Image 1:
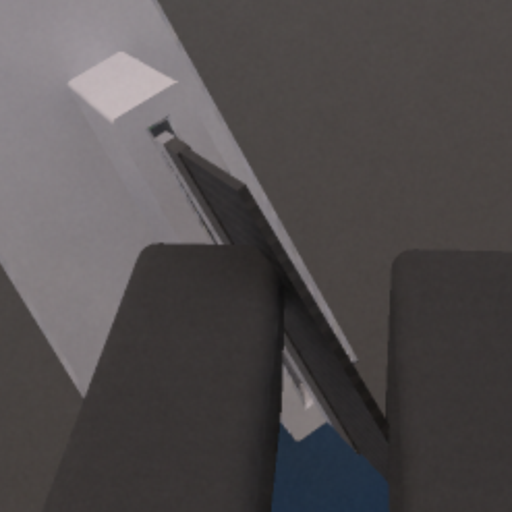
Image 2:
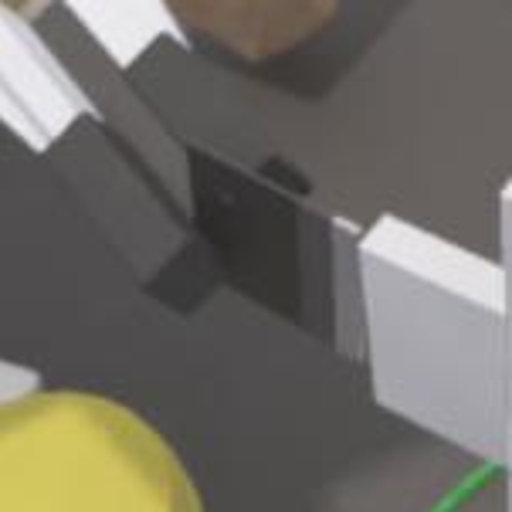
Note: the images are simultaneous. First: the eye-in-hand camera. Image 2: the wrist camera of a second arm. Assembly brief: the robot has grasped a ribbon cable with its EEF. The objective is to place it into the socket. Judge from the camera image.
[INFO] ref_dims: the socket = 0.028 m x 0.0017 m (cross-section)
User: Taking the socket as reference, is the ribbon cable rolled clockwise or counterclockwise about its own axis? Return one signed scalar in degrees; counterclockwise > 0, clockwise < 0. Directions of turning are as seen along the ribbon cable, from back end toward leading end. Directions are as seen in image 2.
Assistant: 1
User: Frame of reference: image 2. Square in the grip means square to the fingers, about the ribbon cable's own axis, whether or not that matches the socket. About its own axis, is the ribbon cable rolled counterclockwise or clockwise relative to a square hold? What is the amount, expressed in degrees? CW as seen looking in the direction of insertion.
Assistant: counterclockwise, 33°
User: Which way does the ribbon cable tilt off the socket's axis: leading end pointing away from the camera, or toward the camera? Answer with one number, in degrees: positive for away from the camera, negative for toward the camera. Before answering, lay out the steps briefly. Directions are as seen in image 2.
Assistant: Leading end at (360, 298)
20 mm back along its center line: (244, 234)
If it were straight, that would be at (244, 241)
The difference has a component of 3.4 px toward the camera
At about 3.44 px/mm, that's 3.4 / 3.44 = 1.0 mm
Its back end leans asin(1.0 / 20) = 3° that way, so its leading end points away from the camera
=> 3
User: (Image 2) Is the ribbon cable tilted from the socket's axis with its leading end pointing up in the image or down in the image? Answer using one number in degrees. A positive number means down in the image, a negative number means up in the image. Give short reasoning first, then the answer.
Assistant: Leading end at (360, 298)
20 mm back along its center line: (244, 234)
If it were straight, that would be at (244, 241)
The difference has a component of 6.3 px up in the image
At about 7.19 px/mm, that's 6.3 / 7.19 = 0.9 mm
Its back end leans asin(0.9 / 20) = 3° that way, so its leading end points down in the image
=> 3
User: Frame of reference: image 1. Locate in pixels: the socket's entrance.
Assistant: (239, 265)
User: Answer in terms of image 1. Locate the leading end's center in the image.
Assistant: (245, 276)
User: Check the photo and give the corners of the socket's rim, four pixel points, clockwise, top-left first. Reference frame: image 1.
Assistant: (150, 130), (167, 119), (323, 393), (307, 404)
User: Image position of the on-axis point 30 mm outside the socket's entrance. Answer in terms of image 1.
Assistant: (361, 380)
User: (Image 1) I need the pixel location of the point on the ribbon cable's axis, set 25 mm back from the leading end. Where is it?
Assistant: (332, 355)
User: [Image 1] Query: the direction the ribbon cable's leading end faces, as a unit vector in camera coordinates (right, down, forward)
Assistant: [-0.33, 0.01, 0.94]
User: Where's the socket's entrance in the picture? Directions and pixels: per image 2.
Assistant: (381, 312)
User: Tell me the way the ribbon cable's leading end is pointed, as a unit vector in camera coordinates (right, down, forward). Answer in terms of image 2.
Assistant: [0.83, 0.39, -0.40]
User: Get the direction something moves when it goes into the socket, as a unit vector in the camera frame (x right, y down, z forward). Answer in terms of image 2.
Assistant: [0.83, 0.34, -0.44]
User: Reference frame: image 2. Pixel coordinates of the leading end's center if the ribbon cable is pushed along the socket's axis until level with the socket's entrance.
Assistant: (382, 309)
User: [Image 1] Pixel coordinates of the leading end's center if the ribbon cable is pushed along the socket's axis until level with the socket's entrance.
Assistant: (234, 265)
